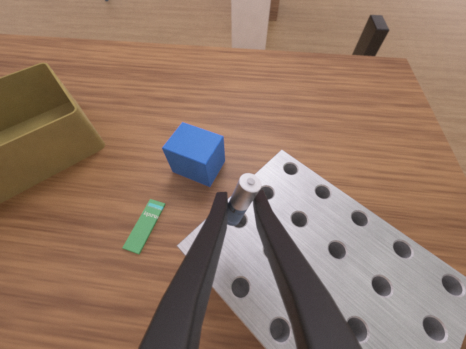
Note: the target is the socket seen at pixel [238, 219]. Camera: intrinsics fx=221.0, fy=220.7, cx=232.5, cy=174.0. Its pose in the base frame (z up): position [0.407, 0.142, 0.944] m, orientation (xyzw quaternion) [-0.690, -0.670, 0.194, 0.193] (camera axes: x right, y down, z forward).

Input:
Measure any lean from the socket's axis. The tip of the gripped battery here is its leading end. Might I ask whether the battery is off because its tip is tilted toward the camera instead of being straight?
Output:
Yes
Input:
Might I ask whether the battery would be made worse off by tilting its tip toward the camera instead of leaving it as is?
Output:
Yes
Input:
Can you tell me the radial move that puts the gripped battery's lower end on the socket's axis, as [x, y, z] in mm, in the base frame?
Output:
[-13.6, 7.1, 0.0]
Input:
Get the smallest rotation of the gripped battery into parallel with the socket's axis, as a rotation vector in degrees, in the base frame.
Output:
[15, 5, 0]
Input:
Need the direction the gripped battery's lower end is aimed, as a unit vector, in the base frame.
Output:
[0.09, -0.25, -0.96]
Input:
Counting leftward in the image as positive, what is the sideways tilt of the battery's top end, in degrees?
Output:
-14°
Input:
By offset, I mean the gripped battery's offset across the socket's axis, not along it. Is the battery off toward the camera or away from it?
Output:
toward
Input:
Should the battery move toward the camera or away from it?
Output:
away
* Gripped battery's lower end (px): (231, 217)
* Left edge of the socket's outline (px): (231, 219)
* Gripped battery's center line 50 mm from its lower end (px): (250, 182)
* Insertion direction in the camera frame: [0.01, 0.53, 0.85]
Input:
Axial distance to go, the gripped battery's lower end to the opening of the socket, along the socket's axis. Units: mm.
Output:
Can't tell exactly at this size: about 33 to 56 mm. A closer look would settle it.
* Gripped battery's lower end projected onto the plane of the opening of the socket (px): (232, 233)
